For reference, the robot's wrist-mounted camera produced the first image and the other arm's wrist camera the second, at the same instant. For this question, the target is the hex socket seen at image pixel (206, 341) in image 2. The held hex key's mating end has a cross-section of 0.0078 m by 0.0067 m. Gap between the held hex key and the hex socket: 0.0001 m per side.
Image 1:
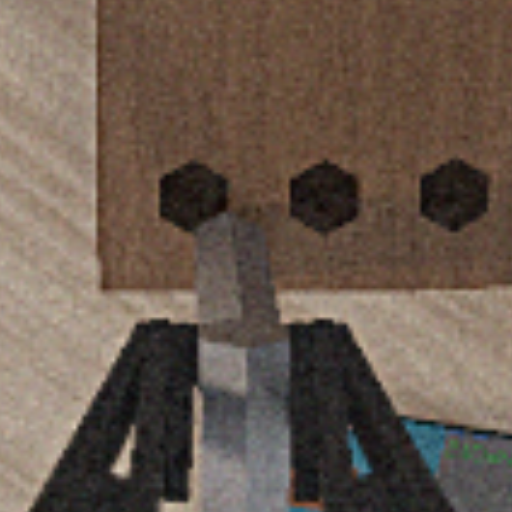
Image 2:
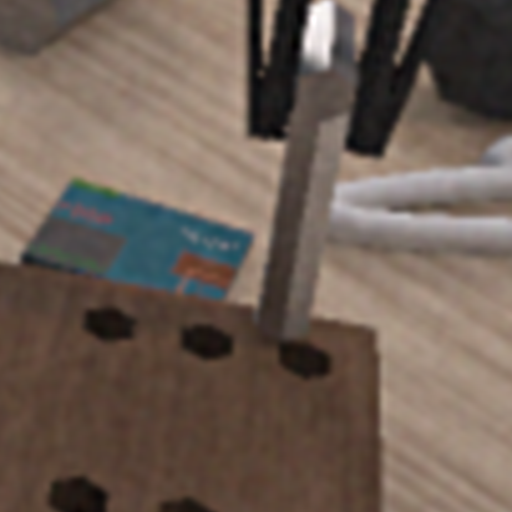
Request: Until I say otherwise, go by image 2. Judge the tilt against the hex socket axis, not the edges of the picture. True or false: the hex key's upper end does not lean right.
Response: true

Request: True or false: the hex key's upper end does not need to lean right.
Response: false

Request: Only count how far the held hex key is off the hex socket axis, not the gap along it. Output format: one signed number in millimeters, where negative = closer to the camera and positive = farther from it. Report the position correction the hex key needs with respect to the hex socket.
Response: -5.5

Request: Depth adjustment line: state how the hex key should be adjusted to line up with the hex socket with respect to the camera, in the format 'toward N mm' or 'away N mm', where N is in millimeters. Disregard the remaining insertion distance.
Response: toward 5.5 mm

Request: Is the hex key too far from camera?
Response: Yes

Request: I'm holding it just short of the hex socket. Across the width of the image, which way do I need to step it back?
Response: To the left.

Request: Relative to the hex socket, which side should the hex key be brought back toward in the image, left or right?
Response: Left

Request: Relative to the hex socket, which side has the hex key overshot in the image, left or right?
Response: Right
